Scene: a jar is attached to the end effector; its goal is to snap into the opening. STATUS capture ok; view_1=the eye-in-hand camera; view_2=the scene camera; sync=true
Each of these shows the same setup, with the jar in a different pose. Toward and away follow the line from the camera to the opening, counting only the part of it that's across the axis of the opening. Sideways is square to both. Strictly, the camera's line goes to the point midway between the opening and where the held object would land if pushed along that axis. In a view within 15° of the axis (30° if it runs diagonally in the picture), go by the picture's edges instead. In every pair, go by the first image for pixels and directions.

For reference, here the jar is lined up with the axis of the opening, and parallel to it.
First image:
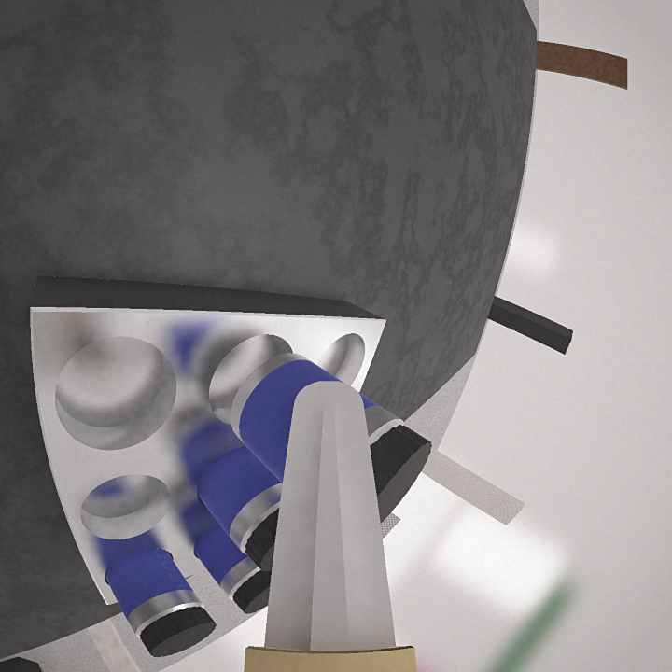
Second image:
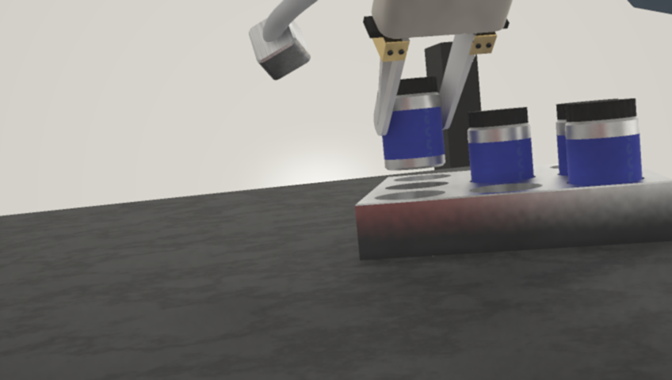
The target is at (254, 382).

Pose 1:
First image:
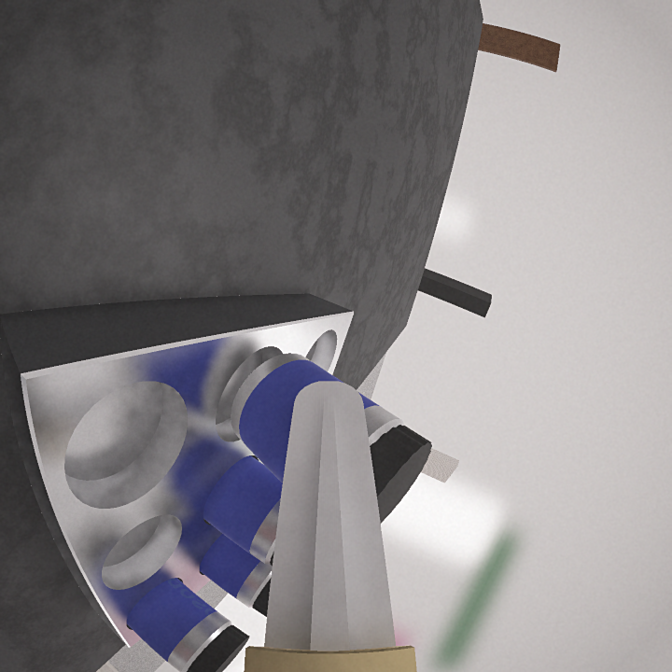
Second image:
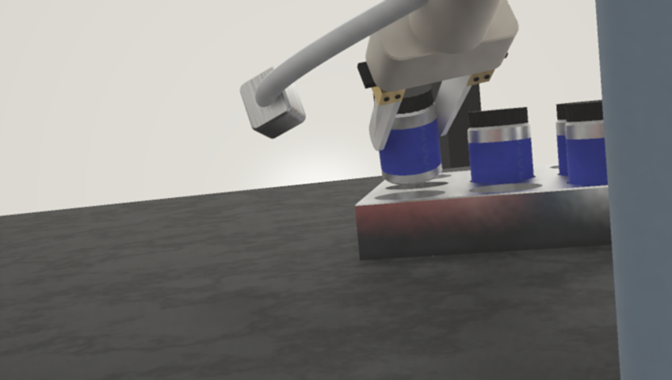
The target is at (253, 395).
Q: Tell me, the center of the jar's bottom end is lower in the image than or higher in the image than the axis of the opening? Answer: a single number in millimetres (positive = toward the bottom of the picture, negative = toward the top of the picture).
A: -4
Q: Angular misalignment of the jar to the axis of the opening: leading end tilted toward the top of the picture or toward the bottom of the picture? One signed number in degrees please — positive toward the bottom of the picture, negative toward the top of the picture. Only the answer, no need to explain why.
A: -8.7
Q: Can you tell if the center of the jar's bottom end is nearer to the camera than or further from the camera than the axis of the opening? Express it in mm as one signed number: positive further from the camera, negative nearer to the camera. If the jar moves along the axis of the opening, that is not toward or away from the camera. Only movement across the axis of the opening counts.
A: 0
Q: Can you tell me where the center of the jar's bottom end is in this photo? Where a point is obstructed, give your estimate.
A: (272, 397)
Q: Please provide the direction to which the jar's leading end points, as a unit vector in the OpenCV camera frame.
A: [-0.72, -0.40, 0.57]

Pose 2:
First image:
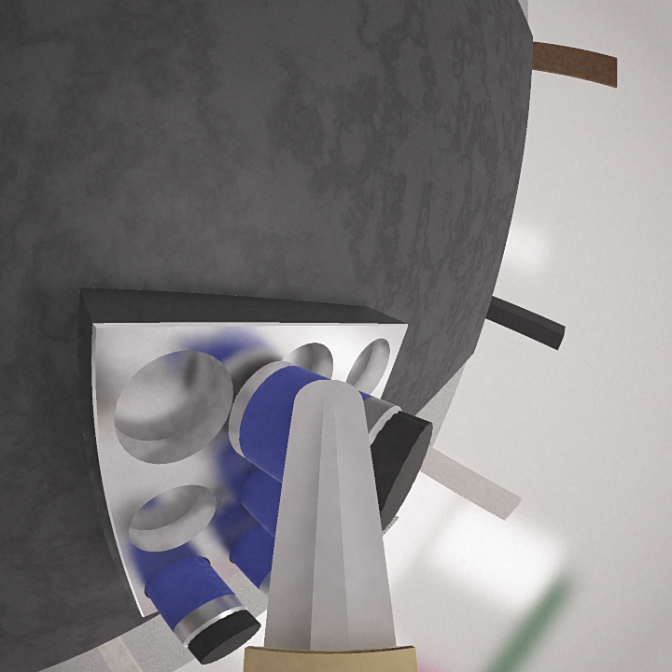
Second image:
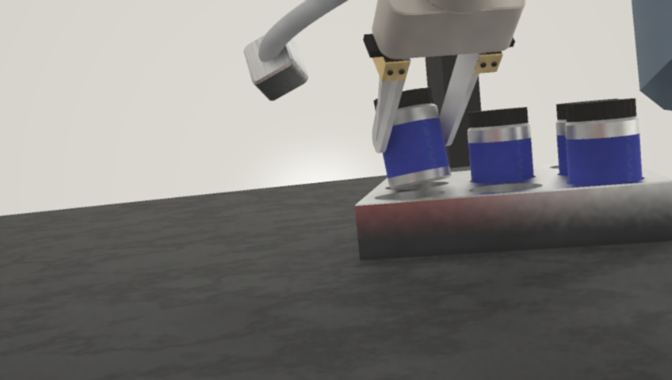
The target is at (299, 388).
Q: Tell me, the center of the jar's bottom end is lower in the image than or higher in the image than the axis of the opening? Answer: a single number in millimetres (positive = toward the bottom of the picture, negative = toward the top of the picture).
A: 18
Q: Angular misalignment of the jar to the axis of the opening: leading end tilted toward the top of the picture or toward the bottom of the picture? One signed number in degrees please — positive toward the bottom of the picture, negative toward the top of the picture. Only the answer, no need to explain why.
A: 8.8
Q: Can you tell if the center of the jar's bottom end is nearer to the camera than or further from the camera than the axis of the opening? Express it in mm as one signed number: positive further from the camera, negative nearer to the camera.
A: -17
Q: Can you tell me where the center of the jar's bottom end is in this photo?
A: (266, 409)
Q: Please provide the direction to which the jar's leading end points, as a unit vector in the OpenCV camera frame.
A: [-0.83, -0.27, 0.50]

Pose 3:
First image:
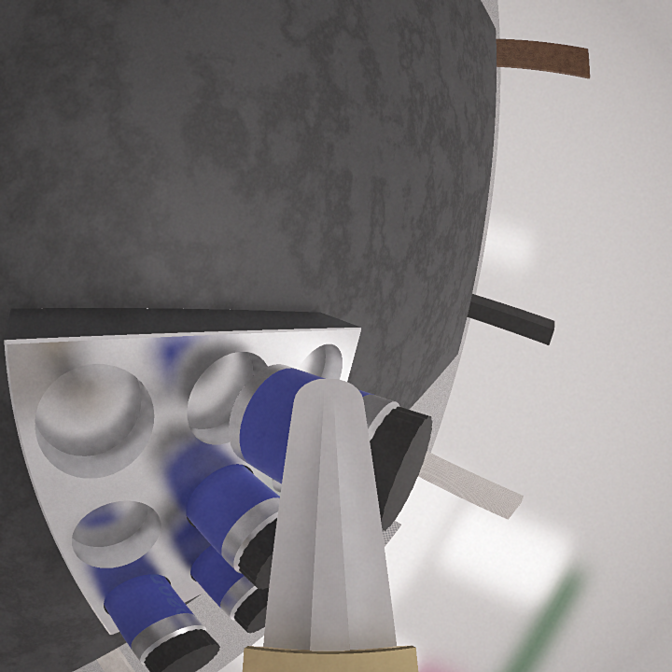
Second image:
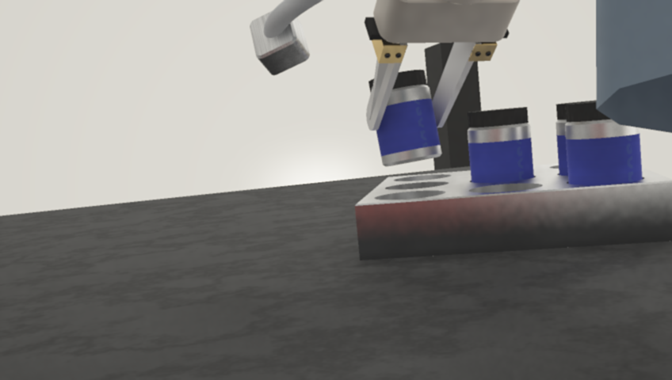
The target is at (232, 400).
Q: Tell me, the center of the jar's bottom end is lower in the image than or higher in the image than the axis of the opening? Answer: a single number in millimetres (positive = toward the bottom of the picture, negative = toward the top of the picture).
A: -5
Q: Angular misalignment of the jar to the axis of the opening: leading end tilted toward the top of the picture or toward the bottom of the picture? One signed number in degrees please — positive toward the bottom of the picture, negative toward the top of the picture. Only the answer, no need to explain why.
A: 7.5
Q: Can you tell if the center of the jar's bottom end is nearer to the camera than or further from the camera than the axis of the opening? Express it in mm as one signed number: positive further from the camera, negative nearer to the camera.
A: 2
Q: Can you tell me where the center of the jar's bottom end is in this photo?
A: (265, 413)
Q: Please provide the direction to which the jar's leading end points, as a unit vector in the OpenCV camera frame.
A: [-0.84, -0.21, 0.50]

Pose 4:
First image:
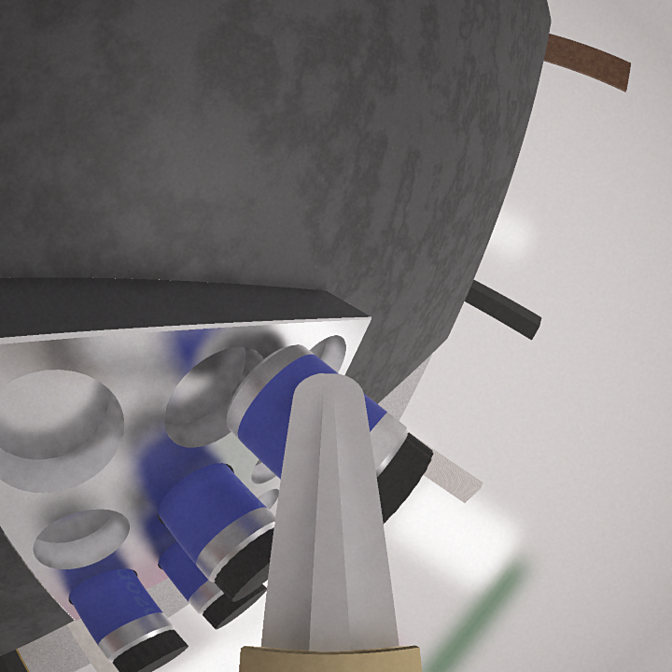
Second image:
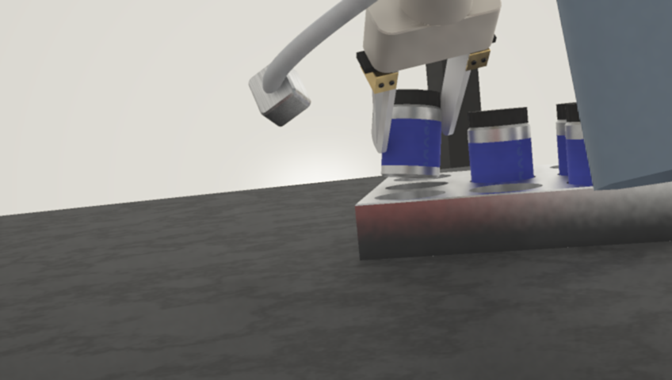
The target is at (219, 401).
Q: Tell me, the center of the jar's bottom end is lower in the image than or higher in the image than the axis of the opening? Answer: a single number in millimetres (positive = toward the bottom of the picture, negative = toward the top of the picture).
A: -18
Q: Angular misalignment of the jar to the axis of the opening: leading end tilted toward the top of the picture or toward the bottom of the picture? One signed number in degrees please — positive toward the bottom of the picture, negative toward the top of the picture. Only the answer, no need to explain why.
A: -0.1
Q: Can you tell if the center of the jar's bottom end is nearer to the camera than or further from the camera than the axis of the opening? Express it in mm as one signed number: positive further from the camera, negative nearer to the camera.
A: 10
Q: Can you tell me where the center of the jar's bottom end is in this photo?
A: (266, 387)
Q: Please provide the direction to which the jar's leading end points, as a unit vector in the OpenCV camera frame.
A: [-0.76, -0.58, 0.30]

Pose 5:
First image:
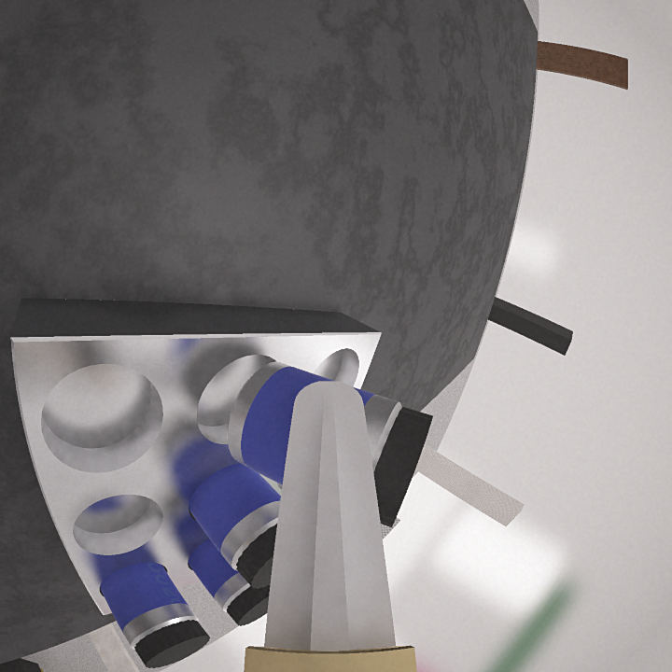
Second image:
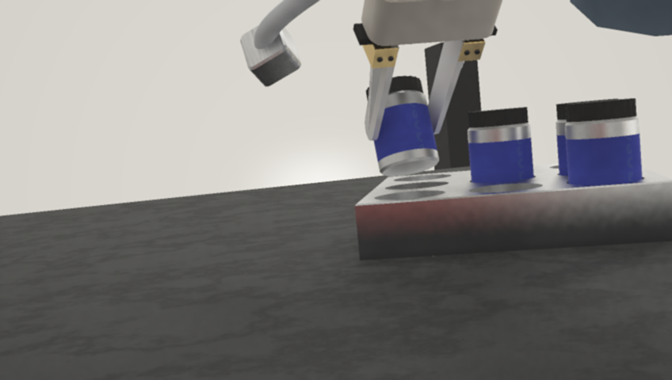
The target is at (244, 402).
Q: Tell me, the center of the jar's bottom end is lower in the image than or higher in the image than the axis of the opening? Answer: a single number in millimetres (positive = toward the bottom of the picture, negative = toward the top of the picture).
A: -2
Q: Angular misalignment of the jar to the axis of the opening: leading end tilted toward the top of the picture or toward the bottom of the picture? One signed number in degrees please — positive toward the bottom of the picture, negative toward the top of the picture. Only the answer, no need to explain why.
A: 17.0
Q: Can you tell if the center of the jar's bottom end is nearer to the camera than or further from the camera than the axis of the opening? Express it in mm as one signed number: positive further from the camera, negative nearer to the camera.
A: -4
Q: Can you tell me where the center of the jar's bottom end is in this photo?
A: (259, 412)
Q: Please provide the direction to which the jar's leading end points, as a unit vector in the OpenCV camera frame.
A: [-0.90, -0.25, 0.35]
